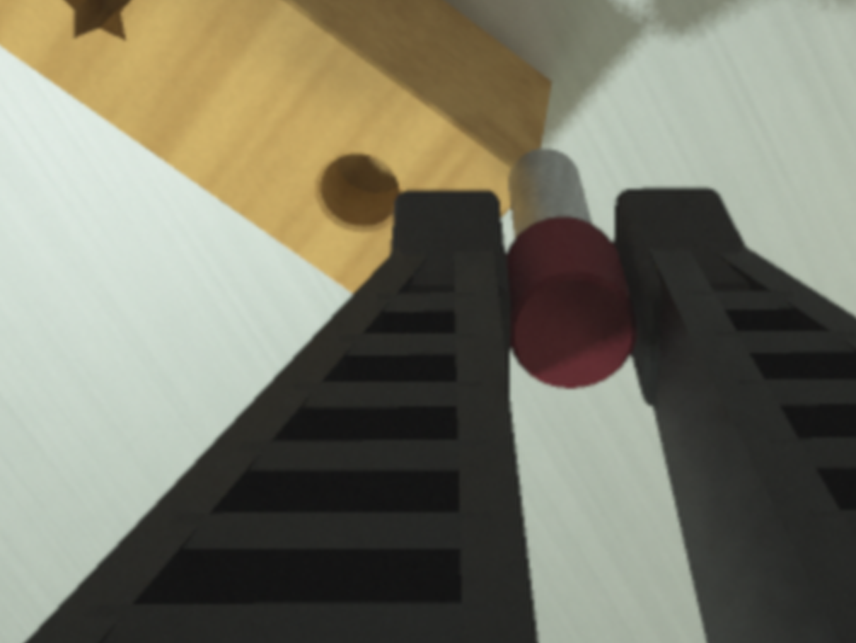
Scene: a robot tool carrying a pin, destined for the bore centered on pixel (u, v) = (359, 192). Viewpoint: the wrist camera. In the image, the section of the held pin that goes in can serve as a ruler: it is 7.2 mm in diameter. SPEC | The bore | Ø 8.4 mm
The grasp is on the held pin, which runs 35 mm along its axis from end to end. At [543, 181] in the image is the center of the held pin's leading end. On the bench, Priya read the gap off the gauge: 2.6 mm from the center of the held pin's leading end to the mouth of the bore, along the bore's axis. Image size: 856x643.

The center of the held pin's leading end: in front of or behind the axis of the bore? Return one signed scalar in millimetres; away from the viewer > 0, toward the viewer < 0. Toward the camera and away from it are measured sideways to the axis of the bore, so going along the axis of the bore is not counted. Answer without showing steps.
-8
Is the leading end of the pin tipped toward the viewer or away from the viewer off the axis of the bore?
Away
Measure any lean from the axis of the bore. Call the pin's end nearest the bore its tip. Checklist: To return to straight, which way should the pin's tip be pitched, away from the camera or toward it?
The tip should be pitched 7° toward the camera.
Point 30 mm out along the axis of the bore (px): [296, 342]
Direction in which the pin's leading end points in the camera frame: [0.01, -0.36, 0.93]
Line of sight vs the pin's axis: 20°
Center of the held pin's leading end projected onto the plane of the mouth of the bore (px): [545, 171]
